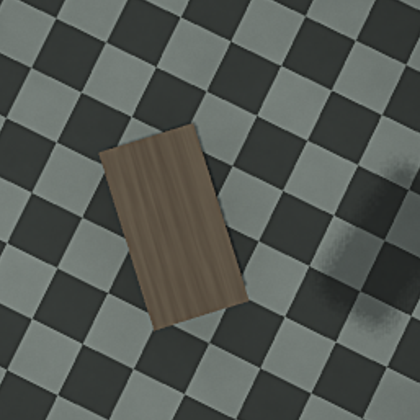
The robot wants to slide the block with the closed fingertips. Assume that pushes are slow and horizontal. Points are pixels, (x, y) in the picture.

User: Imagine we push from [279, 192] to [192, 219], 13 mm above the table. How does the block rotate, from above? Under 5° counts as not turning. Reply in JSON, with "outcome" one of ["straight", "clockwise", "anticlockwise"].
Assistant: {"outcome": "straight"}
